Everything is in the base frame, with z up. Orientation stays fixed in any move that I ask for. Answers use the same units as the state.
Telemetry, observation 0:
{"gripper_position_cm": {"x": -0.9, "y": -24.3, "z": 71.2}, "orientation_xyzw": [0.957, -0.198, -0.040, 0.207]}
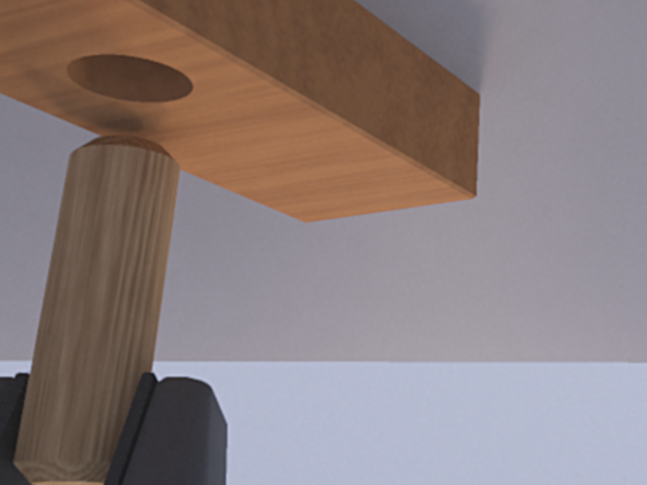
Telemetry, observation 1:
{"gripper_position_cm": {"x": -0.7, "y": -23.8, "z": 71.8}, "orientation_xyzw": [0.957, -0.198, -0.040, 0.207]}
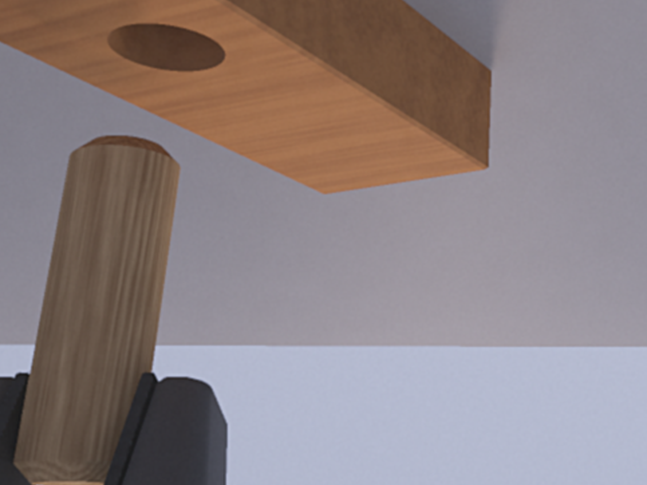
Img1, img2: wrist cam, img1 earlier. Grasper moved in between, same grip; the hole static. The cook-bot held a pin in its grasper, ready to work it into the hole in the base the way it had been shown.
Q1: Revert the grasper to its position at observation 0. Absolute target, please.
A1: {"x": -0.9, "y": -24.3, "z": 71.2}
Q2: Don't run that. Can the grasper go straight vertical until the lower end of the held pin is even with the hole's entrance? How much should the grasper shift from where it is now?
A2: {"x": 0.0, "y": 0.0, "z": -0.7}
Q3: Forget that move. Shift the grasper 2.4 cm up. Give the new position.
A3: {"x": -0.7, "y": -23.8, "z": 74.2}
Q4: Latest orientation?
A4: [0.957, -0.198, -0.040, 0.207]
